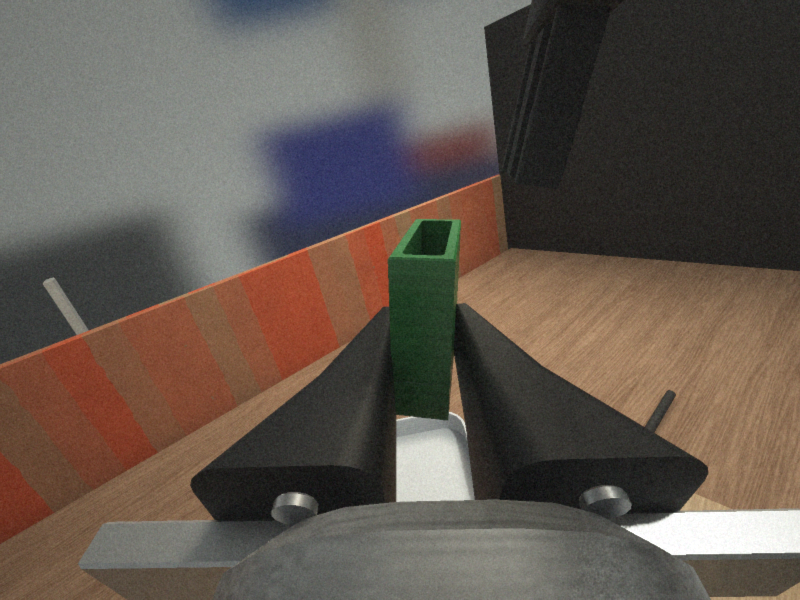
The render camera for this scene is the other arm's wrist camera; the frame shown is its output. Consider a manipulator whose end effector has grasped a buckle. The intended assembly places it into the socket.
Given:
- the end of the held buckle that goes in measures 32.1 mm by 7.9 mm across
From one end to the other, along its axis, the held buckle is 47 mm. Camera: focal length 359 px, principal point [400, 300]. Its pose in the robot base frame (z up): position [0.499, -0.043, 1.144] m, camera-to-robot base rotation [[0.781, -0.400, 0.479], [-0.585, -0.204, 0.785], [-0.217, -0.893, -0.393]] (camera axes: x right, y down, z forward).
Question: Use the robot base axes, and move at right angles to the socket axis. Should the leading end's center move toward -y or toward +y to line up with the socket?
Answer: +y
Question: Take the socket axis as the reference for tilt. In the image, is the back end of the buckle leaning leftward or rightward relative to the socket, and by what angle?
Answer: Rightward, 8°
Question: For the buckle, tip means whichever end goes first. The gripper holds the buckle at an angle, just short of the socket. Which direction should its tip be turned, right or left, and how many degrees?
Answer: Right, 8 degrees
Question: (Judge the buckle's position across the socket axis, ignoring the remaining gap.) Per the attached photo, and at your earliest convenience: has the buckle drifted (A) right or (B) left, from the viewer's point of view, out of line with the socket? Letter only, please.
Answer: A
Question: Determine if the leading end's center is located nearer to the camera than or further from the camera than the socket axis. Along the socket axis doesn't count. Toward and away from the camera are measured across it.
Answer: Further
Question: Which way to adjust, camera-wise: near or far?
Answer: Near.
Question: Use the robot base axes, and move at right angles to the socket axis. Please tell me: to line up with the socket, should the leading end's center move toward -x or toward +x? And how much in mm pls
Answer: -x, 18 mm
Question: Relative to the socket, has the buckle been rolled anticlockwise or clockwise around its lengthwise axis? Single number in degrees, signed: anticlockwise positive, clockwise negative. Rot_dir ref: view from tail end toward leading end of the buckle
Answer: 2
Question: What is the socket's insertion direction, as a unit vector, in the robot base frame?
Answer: [-0.16, 0.12, -0.98]
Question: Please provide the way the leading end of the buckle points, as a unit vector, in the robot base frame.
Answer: [-0.24, 0.22, -0.94]
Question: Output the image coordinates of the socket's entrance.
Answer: [431, 234]
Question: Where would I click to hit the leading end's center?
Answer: [525, 178]
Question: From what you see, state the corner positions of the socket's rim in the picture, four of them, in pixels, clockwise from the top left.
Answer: [422, 220], [452, 220], [444, 255], [401, 254]
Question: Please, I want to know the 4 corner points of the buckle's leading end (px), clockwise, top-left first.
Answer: [501, 170], [531, 174], [559, 189], [516, 183]
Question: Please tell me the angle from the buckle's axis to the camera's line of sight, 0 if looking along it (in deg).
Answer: 86 degrees
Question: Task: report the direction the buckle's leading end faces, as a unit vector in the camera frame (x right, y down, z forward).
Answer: [-0.11, 0.90, 0.43]
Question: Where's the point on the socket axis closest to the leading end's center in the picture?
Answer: [432, 181]
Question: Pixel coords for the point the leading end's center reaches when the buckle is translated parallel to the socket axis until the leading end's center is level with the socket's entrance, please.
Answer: [519, 231]
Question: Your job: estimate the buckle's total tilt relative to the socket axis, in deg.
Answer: 8 degrees
